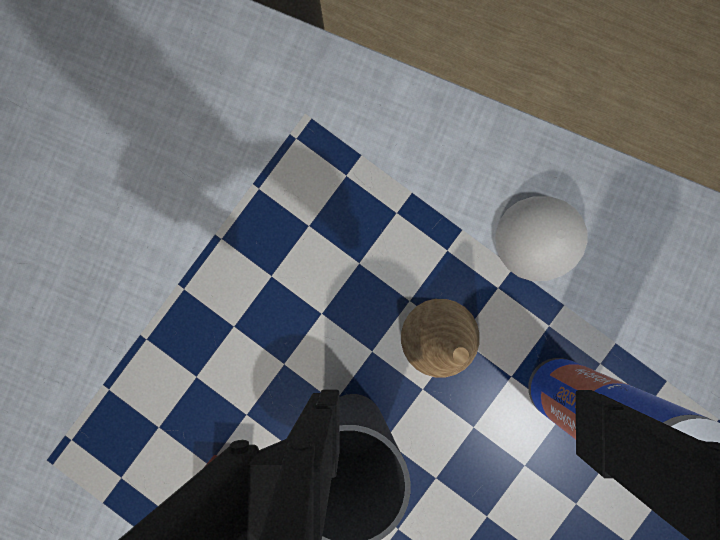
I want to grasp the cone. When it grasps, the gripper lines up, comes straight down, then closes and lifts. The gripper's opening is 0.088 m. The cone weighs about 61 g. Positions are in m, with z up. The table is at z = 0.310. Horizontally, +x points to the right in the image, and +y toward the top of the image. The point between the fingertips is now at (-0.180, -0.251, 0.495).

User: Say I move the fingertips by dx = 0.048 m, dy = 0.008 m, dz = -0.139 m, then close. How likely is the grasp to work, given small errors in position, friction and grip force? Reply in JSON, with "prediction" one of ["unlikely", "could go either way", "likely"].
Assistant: {"prediction": "likely"}

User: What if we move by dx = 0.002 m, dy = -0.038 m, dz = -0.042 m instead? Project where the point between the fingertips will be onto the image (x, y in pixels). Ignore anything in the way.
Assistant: (438, 463)

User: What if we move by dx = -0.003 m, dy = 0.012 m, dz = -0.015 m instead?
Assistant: (440, 378)
